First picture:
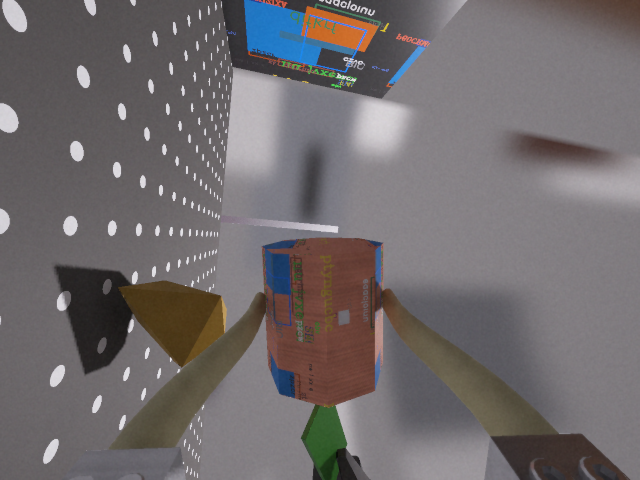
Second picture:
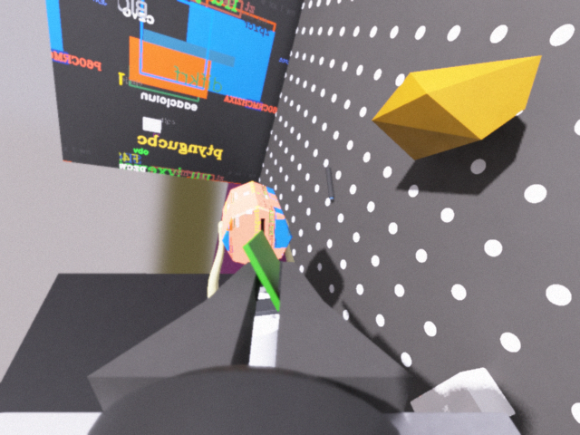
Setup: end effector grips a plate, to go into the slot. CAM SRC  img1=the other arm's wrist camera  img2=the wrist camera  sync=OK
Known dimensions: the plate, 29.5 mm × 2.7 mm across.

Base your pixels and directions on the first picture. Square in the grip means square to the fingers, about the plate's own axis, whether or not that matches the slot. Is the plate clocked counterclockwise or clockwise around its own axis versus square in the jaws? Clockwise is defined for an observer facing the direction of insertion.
Counterclockwise
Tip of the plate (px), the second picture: (270, 249)
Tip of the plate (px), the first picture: (315, 409)

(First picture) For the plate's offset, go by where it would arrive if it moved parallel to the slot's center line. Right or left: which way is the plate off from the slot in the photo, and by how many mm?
Left, 2 mm
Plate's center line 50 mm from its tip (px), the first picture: (331, 448)

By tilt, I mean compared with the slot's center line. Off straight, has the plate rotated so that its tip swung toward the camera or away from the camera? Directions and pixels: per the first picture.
Toward the camera

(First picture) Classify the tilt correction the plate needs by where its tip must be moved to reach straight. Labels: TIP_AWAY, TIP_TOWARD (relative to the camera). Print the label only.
TIP_AWAY
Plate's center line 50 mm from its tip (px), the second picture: (267, 263)
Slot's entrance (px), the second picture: (262, 235)
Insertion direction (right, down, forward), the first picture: [-0.03, -0.99, -0.13]
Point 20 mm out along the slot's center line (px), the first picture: (319, 399)
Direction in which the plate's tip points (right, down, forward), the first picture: [-0.19, -0.83, -0.52]

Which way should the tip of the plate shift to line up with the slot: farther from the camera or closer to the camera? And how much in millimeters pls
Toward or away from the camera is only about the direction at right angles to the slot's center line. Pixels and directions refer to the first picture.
Closer, 6 mm

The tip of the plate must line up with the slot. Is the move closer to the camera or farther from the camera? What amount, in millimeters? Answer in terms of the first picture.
Closer, 6 mm

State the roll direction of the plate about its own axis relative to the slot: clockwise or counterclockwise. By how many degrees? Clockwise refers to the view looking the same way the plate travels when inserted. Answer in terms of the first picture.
Counterclockwise, 29°
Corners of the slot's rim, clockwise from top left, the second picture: (260, 218), (265, 218), (264, 251), (260, 252)
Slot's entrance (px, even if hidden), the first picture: (318, 362)

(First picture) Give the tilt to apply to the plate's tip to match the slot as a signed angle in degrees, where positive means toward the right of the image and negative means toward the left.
+10°

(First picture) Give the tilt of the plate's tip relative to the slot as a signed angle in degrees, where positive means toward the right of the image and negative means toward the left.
-10°
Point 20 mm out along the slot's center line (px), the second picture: (265, 249)
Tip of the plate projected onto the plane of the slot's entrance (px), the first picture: (314, 356)
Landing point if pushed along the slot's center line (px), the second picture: (265, 228)
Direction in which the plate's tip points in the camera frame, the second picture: [-0.03, -0.02, 1.00]

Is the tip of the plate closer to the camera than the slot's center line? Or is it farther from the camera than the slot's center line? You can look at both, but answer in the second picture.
Closer
